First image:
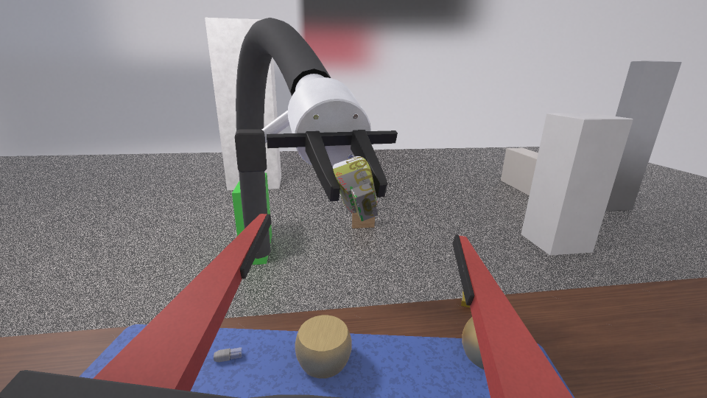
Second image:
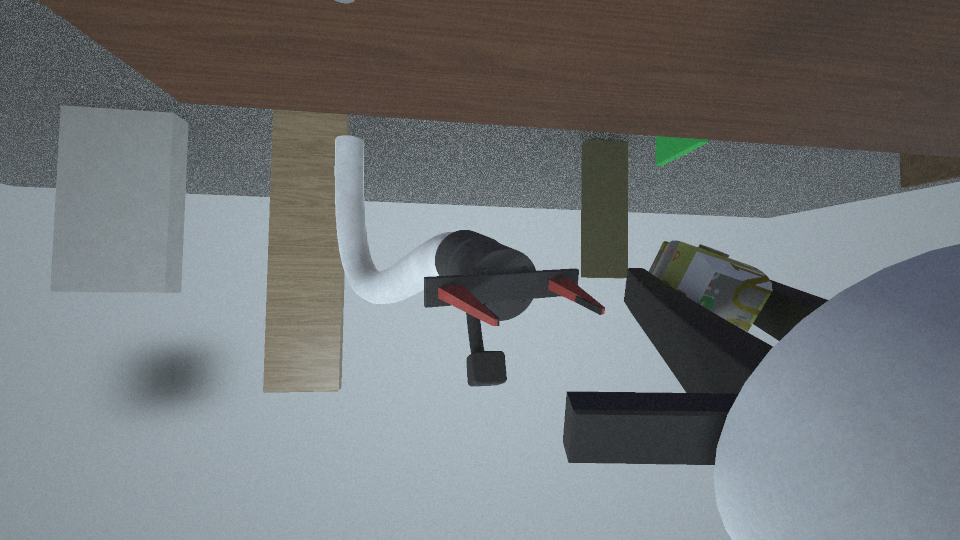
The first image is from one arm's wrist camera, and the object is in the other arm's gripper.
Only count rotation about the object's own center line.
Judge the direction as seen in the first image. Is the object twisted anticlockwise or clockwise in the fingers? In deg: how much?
Anticlockwise, 18°
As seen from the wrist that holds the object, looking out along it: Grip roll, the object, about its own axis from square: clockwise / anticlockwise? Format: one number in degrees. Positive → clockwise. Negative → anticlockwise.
18
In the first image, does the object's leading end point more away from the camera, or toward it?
Toward
